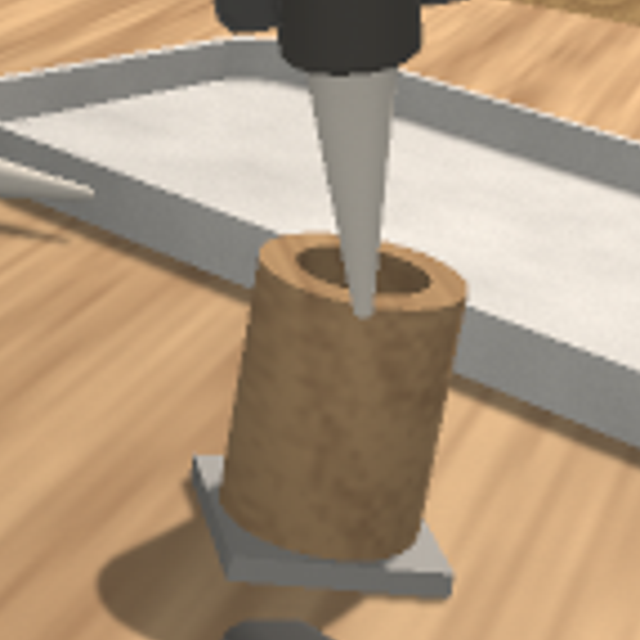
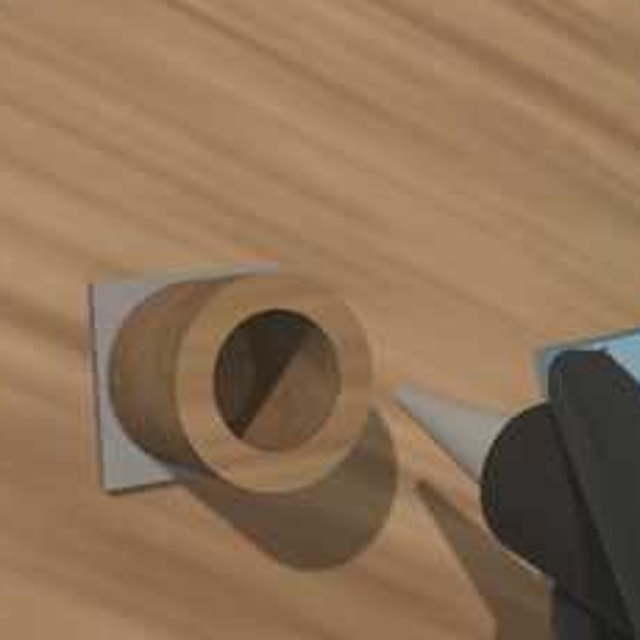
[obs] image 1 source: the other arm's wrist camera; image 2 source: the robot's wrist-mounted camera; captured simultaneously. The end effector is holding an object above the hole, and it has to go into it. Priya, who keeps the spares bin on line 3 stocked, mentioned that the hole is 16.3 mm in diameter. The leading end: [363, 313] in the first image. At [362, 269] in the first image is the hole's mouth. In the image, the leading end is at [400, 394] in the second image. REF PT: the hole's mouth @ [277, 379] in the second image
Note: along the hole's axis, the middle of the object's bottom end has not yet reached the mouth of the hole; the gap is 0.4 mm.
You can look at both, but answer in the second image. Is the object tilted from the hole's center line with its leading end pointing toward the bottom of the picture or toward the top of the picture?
Up
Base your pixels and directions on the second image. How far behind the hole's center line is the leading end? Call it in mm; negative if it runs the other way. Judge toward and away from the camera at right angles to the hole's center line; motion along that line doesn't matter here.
16
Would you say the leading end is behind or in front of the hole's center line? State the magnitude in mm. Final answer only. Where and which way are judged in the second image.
Behind, 16 mm
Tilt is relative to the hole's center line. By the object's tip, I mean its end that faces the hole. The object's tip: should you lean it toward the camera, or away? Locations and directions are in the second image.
away
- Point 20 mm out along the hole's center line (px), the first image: [392, 111]
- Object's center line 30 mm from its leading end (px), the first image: [350, 59]
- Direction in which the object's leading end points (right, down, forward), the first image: [0.12, 0.94, 0.32]
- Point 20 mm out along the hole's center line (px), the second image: [346, 385]
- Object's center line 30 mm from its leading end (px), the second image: [537, 474]
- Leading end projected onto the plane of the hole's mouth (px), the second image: [399, 394]
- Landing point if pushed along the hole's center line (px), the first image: [362, 316]
